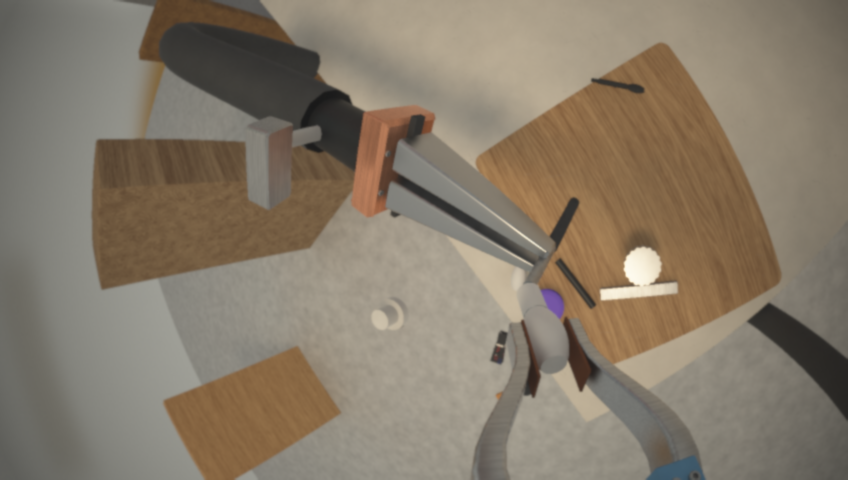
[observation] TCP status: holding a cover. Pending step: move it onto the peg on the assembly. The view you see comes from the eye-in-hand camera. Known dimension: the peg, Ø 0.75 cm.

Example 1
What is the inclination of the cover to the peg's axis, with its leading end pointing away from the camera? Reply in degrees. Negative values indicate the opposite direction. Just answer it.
12

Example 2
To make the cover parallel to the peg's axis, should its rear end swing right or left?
Left

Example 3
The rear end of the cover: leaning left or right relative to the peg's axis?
Right

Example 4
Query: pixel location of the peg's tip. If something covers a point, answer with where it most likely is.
(528, 286)

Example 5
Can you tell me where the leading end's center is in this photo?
(528, 292)

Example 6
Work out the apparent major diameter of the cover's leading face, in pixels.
24

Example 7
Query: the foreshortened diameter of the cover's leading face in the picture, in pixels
19

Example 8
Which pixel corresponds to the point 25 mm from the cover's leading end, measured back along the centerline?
(538, 321)
